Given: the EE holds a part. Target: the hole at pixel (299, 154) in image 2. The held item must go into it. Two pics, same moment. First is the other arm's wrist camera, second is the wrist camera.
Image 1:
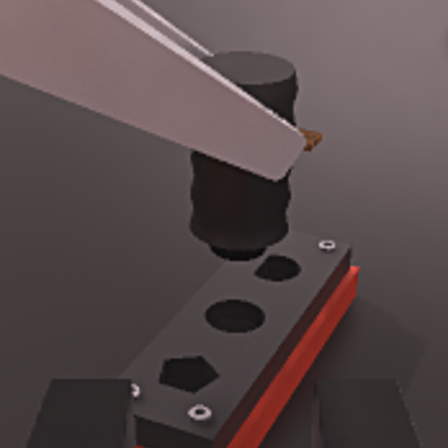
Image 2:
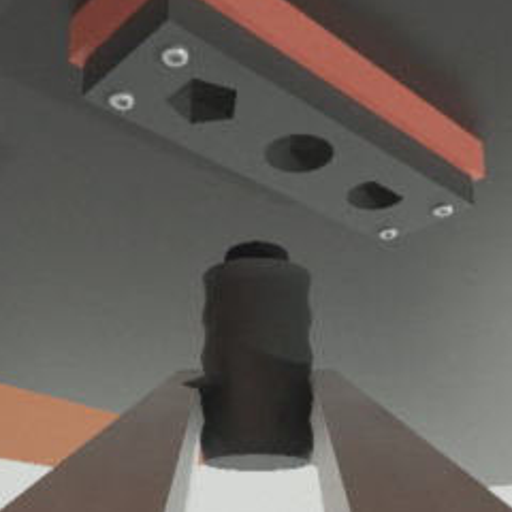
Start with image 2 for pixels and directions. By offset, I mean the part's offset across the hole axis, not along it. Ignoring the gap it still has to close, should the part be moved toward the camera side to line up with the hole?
No

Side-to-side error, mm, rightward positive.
-9 mm

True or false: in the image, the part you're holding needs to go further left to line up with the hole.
False
